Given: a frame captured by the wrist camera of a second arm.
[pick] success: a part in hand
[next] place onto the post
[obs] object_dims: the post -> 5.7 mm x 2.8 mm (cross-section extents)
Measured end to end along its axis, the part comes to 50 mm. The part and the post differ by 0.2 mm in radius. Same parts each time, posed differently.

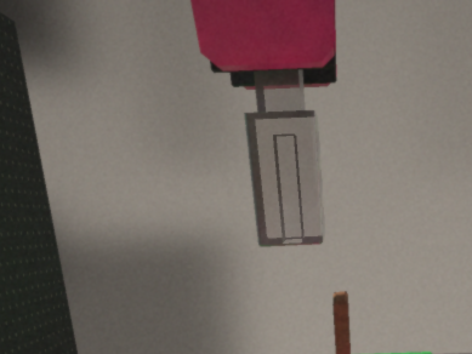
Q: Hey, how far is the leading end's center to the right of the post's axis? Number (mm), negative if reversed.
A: -7.3
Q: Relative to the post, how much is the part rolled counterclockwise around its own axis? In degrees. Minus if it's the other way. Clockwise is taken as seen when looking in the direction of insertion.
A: 0
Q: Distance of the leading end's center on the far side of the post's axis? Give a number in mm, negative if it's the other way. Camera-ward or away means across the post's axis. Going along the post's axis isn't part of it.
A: -2.1
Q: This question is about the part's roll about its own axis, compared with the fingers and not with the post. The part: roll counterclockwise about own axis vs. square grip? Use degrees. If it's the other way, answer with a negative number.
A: 0

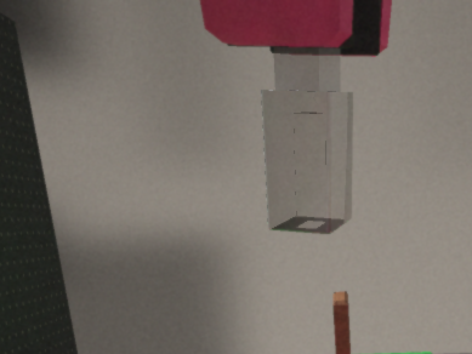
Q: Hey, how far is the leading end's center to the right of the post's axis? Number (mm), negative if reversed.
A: -4.1
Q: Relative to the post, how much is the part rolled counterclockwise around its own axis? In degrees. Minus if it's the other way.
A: -15
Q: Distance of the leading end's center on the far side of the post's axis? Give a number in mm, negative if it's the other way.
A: -4.8

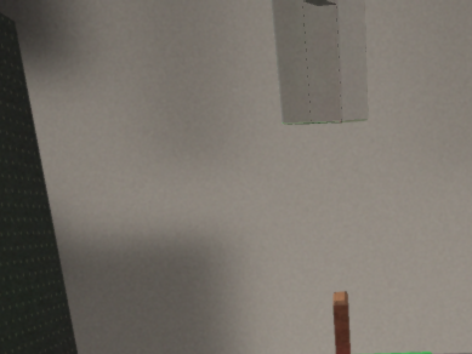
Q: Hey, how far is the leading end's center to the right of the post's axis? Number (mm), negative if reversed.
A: -0.7
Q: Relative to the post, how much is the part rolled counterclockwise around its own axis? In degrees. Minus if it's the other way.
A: -20
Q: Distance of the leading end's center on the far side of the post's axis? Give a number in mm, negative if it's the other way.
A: 3.9

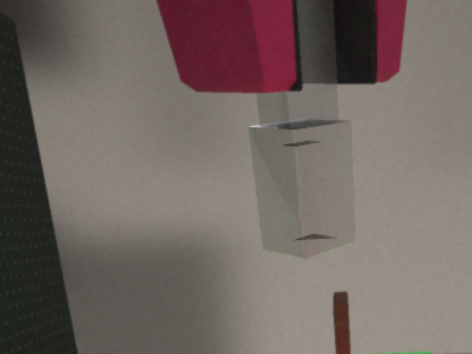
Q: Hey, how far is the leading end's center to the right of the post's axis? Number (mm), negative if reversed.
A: -4.8
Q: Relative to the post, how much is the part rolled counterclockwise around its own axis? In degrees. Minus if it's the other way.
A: -41
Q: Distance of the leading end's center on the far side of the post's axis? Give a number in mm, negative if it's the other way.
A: 0.0
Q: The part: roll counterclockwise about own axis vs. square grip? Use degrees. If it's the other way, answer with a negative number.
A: 0

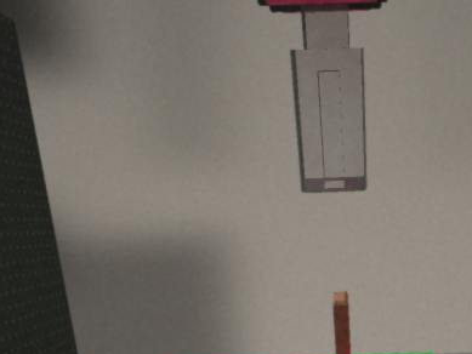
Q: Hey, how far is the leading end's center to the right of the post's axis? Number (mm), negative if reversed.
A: 0.0
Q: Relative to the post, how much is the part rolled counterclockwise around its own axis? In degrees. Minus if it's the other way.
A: 0
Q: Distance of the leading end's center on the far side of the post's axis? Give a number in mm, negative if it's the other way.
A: 0.0

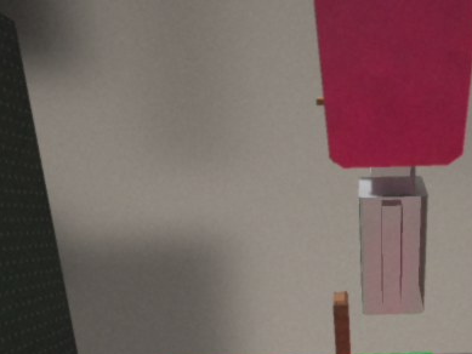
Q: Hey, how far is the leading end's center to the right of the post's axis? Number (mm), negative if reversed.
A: 8.9
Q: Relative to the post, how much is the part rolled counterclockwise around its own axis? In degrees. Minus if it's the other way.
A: -2
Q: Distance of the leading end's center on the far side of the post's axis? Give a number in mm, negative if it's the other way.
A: -4.6
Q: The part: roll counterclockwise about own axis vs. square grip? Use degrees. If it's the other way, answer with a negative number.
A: 0

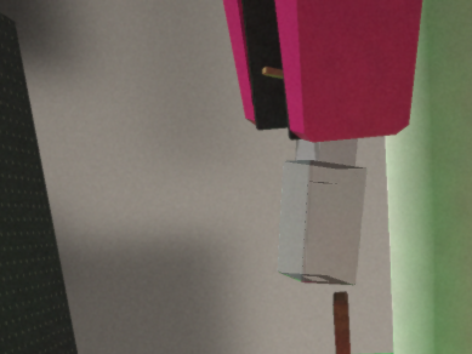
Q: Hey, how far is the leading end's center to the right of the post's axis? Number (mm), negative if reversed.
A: -4.2
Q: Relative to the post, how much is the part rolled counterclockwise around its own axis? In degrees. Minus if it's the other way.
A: 24
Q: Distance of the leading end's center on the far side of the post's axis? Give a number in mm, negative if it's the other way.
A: 0.6
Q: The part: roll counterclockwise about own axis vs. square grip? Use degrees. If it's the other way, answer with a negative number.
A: -1

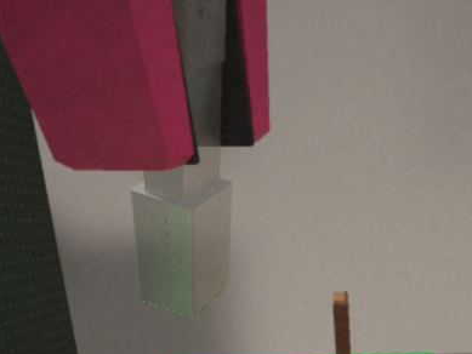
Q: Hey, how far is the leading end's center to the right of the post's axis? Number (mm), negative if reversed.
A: -26.7
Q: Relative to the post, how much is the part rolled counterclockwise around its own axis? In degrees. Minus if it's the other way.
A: -19
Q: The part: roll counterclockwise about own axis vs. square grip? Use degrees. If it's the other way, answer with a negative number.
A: 1
